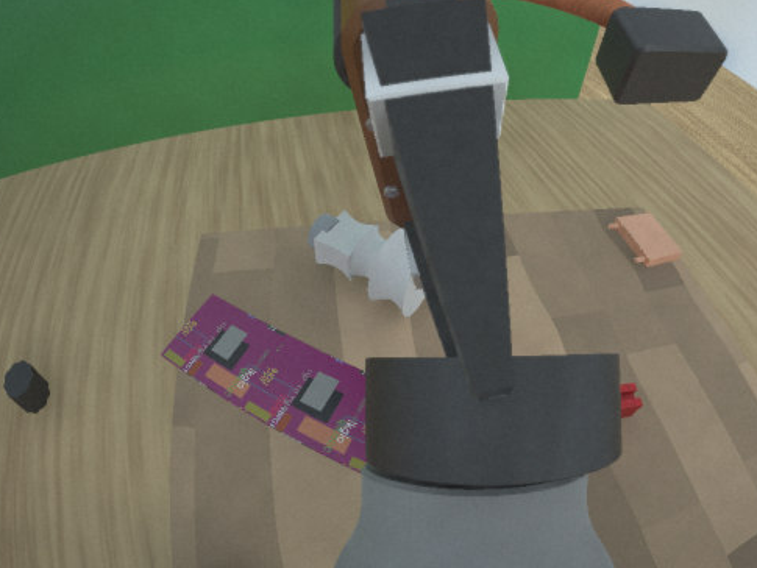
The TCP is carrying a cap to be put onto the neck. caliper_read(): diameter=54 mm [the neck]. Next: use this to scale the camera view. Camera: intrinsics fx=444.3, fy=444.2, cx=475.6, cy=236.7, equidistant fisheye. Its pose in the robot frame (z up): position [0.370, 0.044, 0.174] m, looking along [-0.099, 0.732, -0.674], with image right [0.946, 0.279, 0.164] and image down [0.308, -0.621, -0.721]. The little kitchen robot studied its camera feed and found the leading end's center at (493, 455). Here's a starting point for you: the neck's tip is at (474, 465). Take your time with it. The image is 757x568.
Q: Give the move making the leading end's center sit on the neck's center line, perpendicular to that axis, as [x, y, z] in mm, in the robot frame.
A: [-4.1, 1.5, -5.6]

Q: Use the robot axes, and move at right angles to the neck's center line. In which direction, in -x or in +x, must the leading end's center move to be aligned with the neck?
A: -x

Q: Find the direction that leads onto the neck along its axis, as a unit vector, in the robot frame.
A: [0.32, -0.83, -0.46]

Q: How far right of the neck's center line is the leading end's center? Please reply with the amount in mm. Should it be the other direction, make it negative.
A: +4.5

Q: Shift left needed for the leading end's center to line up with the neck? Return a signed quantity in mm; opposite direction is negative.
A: +4.5

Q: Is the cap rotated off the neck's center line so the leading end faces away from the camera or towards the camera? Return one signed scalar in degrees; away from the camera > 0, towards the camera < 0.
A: +2

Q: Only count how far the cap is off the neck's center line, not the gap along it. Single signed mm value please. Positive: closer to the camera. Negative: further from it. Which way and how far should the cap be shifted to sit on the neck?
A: -5.6

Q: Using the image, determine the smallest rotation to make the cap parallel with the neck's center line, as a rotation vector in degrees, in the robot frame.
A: [-2, 0, -1]

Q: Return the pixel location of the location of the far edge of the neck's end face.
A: (475, 450)

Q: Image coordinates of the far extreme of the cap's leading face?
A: (491, 437)

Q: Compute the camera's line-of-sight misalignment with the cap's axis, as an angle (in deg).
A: 79°

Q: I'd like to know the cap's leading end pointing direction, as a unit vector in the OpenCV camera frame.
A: [0.01, 0.96, -0.30]

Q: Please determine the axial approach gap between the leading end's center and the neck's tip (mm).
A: 3.6 mm

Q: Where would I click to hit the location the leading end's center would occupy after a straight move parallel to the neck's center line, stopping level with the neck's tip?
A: (493, 469)

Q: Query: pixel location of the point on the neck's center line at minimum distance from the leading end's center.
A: (474, 451)
